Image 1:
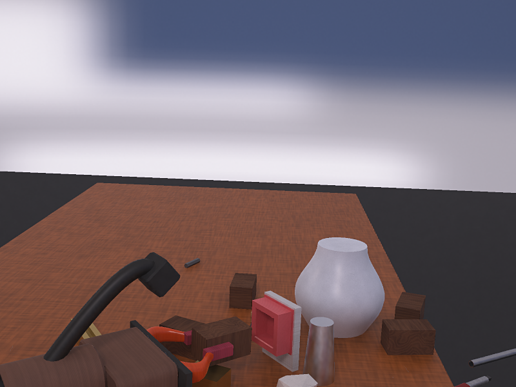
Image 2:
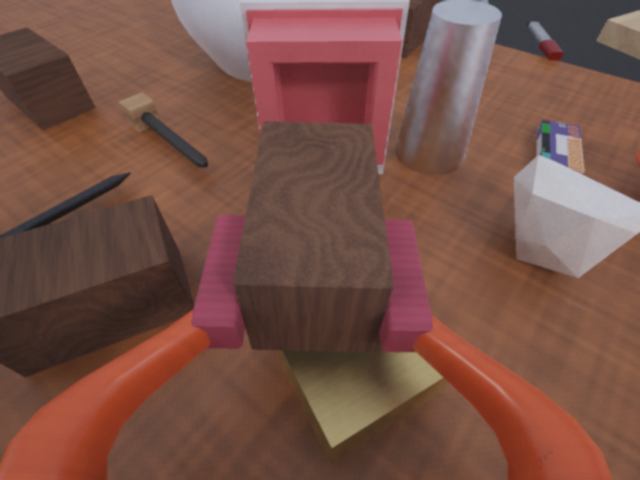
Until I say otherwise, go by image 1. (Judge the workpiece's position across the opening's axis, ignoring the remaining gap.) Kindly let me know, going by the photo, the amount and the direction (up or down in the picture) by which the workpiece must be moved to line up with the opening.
Up, 1 mm
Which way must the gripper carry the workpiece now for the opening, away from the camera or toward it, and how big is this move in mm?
Toward the camera, 3 mm.
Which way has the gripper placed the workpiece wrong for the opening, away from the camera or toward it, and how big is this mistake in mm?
Away from the camera, 3 mm.
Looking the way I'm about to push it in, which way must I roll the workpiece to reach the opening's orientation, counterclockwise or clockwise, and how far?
Counterclockwise, 2°.
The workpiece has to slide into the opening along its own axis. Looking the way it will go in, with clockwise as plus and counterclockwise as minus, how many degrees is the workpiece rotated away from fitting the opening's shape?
+2°
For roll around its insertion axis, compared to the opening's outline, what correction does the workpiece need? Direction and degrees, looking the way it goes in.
Counterclockwise 2°
